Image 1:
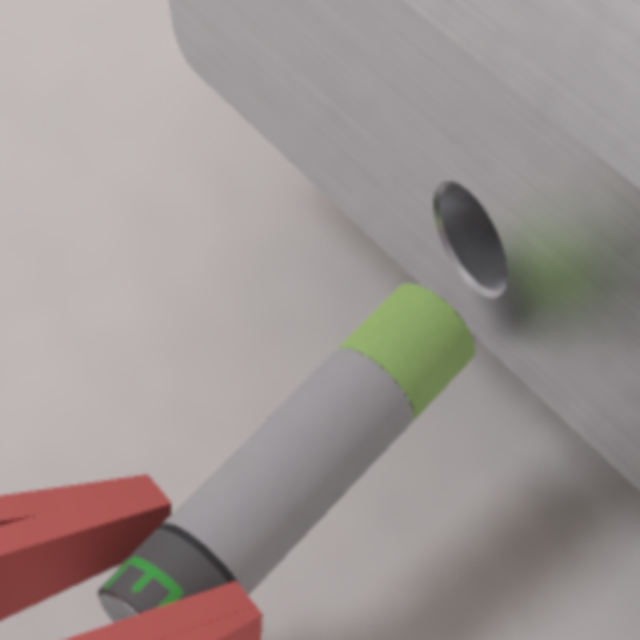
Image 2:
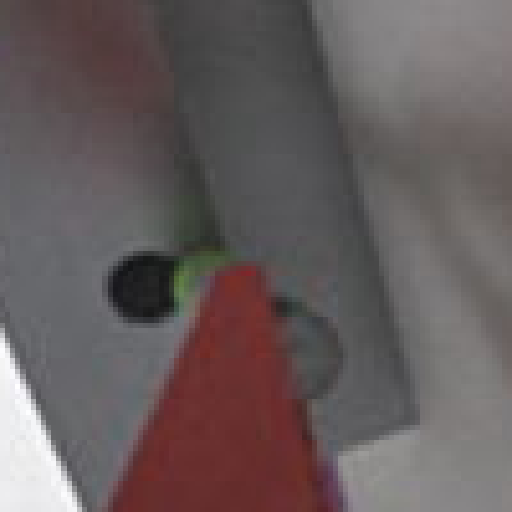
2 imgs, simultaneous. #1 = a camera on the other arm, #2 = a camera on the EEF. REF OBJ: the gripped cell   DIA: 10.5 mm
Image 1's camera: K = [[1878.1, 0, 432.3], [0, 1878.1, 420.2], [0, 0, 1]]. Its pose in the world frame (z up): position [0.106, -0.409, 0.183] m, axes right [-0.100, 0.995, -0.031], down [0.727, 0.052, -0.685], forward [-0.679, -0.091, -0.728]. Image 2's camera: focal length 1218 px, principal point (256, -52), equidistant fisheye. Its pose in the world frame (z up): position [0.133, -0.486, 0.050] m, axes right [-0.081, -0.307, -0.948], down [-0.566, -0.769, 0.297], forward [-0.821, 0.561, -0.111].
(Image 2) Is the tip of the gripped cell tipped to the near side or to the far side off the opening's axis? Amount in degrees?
Far side, 15°

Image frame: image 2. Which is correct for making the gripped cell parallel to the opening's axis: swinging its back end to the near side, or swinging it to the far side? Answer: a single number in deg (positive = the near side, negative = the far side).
-15

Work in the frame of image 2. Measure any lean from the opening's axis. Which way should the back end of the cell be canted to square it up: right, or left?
It should be canted left.

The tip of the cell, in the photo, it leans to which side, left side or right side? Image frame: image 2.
left
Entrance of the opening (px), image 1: (469, 239)
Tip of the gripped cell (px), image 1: (437, 321)
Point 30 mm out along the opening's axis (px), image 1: (207, 370)
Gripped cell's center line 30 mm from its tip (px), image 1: (238, 525)
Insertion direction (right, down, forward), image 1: [0.82, -0.44, 0.38]
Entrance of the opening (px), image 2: (147, 289)
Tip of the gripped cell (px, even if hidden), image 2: (210, 285)
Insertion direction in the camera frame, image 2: [-0.18, -0.21, 0.96]
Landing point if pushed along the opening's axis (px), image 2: (206, 272)
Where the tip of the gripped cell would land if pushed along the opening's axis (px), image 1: (469, 304)
